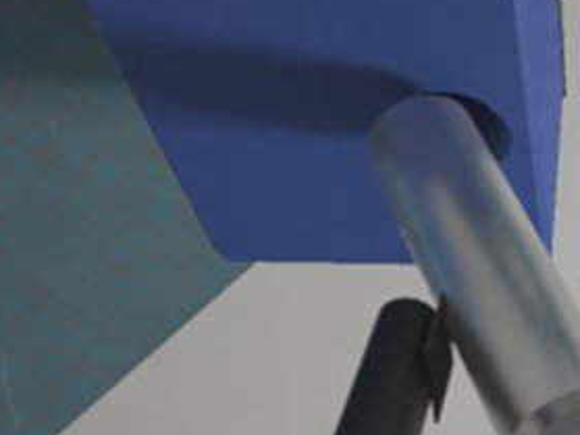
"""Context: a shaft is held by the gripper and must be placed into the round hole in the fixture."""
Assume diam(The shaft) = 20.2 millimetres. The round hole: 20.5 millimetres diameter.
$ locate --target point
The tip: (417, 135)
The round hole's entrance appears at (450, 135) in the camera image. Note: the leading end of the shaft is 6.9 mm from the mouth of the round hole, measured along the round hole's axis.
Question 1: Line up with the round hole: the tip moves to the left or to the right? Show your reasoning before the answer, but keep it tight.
Tip at (417, 135), round hole at (450, 135)
Gap along the axis ≈ 6.9 mm
Pushed straight in, it lands at (421, 107)
Its miss has a component of 32.3 px to the left
Scale that way ≈ 5.4 px/mm
Offset = 32.3 / 5.4 = 6.0 mm
So: right
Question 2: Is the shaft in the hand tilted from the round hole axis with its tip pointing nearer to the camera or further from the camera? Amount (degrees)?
further, 15°
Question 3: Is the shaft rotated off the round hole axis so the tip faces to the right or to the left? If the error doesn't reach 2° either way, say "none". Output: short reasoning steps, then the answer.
Tip at (417, 135)
50 mm back along its center line: (514, 323)
If it were straight, that would be at (380, 371)
The difference has a component of 124.0 px to the right
At about 6.35 px/mm, that's 124.0 / 6.35 = 19.5 mm
Its back end leans asin(19.5 / 50) = 23° that way, so its tip points to the left
So: left
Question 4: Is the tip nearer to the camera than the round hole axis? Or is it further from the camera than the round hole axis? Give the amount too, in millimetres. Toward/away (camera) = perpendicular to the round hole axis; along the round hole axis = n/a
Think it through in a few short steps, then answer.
Tip at (417, 135), round hole at (450, 135)
Gap along the axis ≈ 6.9 mm
Pushed straight in, it lands at (421, 107)
Its miss has a component of 22.1 px nearer to the camera
Scale that way ≈ 3.53 px/mm
Offset = 22.1 / 3.53 = 6.3 mm
So: nearer, 6.3 mm
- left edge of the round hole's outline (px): (396, 125)
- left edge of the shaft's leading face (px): (374, 138)
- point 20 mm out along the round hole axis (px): (439, 218)
